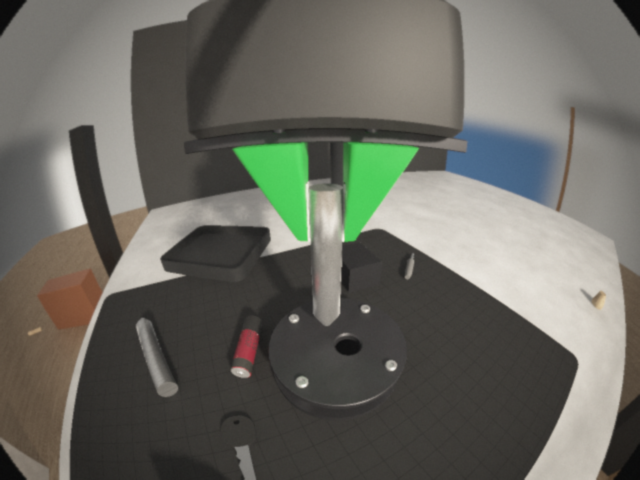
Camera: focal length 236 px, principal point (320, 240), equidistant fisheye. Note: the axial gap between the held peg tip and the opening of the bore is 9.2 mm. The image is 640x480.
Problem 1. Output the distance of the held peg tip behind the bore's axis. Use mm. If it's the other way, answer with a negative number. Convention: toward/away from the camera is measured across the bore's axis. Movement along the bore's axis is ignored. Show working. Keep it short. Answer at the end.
Lower end at (326, 322), bore at (348, 344)
Gap along the axis ≈ 9.2 mm
Pushed straight in, it lands at (326, 332)
Its miss has a component of 11.2 px away from the viewer
Scale that way ≈ 1.17 px/mm
Offset = 11.2 / 1.17 = 9.6 mm
Answer: 9.6
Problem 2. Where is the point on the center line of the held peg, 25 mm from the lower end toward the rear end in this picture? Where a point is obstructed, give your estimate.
(326, 292)
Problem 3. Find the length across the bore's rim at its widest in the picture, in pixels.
26
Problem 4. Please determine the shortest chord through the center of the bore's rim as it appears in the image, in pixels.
20
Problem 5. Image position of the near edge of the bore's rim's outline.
(347, 354)
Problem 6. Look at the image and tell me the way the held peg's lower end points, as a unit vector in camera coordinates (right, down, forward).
[0.02, 0.90, 0.44]
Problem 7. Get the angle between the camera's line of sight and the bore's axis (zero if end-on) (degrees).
38
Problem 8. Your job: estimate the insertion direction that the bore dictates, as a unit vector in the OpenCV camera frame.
[0.02, 0.89, 0.45]
